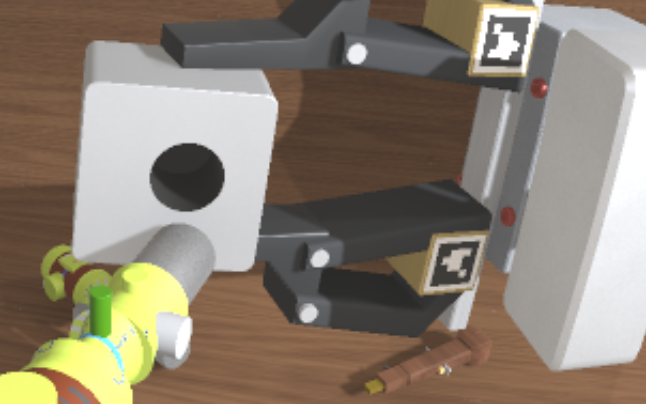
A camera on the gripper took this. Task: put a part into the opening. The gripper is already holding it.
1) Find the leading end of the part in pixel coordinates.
[185, 251]
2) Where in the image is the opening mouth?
[187, 177]
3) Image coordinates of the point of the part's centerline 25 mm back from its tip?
[135, 316]
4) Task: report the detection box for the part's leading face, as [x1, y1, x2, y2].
[155, 223, 215, 279]
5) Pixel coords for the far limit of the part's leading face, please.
[189, 279]
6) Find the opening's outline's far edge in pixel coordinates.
[193, 211]
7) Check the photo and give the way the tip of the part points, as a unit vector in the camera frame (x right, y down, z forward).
[0.41, -0.38, 0.83]
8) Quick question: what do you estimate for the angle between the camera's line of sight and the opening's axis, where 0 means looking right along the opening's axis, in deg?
24.7
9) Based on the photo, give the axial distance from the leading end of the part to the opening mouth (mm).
3.0
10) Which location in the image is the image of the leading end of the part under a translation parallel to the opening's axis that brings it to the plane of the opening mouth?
[183, 244]
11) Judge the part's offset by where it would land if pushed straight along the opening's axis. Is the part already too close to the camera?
No
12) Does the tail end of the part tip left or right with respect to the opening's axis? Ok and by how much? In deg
26.0 degrees left
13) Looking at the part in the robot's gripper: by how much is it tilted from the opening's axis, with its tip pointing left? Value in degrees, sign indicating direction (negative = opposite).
-26.0
